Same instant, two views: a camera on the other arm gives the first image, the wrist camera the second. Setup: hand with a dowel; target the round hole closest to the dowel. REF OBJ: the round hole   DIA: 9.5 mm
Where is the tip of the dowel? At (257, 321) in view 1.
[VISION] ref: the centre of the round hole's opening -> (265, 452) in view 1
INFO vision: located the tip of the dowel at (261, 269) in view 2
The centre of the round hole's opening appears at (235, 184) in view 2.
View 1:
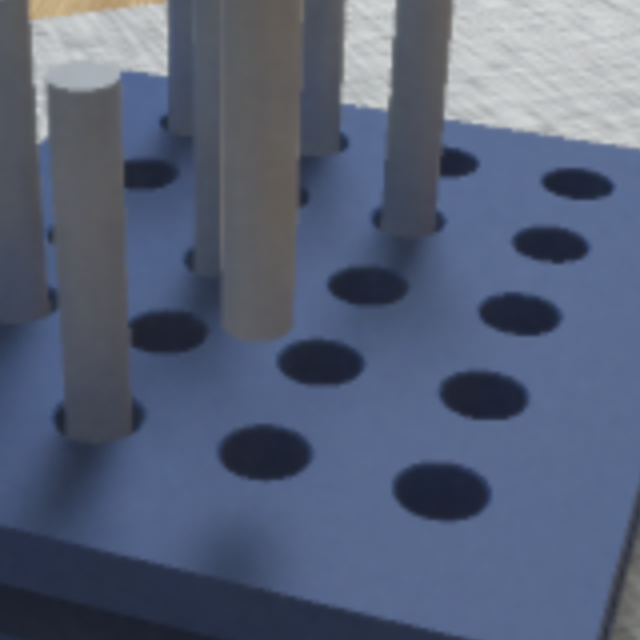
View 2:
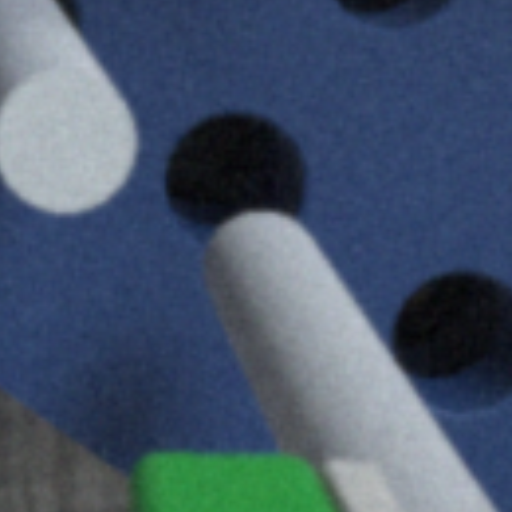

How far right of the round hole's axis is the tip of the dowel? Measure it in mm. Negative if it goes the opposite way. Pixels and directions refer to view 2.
-1

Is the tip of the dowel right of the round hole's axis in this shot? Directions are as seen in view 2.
No

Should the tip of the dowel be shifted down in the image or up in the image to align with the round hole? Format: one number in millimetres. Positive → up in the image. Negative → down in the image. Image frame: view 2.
1

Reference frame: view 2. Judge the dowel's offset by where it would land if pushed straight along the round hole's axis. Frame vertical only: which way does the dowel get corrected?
Toward the top
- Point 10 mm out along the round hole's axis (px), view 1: (266, 370)
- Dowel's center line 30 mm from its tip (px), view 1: (261, 28)
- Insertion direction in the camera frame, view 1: [-0.01, 0.83, 0.56]
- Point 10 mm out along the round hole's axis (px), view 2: (264, 220)
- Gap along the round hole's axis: 17 mm
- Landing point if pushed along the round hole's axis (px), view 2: (214, 204)
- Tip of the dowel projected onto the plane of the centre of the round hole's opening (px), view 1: (254, 461)

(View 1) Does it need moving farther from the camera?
Yes.
